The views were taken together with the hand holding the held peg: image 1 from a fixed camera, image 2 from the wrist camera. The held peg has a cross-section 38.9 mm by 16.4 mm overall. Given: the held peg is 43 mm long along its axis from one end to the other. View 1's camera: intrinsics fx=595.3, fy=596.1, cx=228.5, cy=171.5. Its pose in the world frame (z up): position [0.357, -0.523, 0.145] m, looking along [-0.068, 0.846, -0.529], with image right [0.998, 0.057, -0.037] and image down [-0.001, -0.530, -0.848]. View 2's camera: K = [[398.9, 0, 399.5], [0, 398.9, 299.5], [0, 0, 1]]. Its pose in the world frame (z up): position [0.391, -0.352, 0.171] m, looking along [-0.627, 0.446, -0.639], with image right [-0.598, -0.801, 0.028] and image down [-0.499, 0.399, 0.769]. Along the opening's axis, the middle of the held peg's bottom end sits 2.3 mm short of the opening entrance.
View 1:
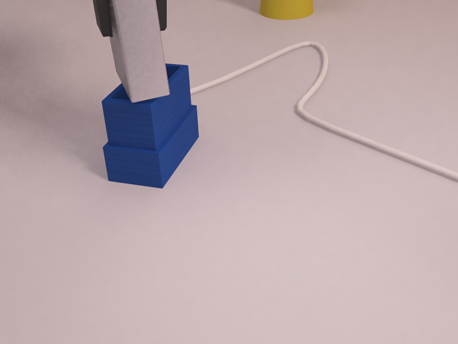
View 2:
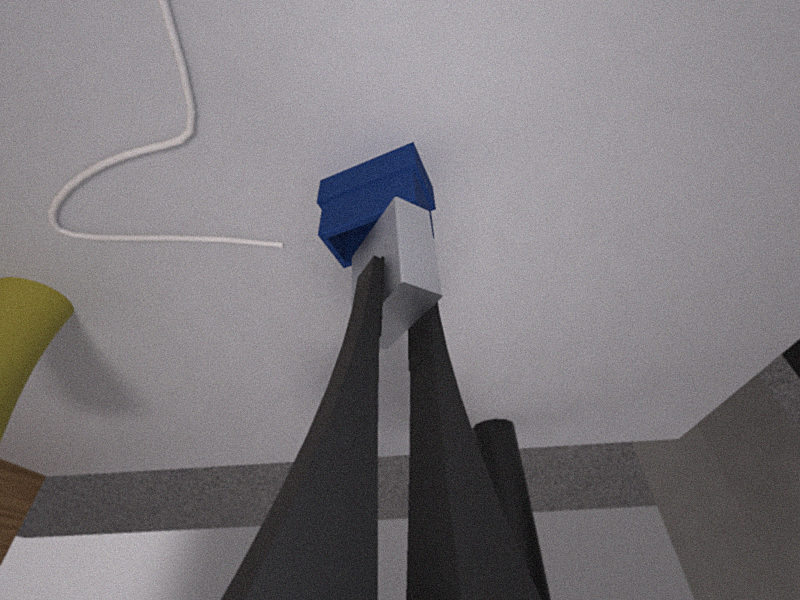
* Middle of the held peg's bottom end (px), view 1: (141, 81)
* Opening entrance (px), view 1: (147, 81)
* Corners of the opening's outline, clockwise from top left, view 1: (110, 98), (147, 63), (180, 66), (147, 101)
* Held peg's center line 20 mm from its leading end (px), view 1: (133, 37)
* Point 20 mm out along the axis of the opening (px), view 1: (142, 38)
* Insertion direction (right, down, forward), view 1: [0.04, 0.85, 0.53]
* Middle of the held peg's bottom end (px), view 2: (388, 236)
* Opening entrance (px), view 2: (376, 237)
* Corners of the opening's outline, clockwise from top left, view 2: (326, 238), (411, 207), (426, 236), (345, 263)
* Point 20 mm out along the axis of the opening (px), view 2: (376, 270)
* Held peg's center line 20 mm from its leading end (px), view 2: (390, 271)
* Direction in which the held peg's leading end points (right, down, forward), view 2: [-0.06, -0.79, 0.61]
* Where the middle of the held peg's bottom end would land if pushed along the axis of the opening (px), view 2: (388, 233)
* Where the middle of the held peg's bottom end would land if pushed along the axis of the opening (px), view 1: (142, 86)
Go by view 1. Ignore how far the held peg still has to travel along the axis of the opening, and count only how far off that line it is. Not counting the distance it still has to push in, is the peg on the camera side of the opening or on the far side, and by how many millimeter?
On the camera side, 5.1 mm.
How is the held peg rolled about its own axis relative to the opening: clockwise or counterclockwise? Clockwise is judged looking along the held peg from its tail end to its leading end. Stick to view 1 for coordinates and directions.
Counterclockwise
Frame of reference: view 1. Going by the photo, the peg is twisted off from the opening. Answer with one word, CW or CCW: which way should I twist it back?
CW
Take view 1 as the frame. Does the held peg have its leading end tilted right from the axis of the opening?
Yes
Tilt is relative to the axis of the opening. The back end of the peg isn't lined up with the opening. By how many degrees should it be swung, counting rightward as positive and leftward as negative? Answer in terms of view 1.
+3°
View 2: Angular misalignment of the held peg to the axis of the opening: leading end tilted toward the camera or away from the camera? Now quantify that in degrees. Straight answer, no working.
Toward, 2°
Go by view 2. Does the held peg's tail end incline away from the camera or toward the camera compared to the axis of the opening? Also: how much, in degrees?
Away, 2°
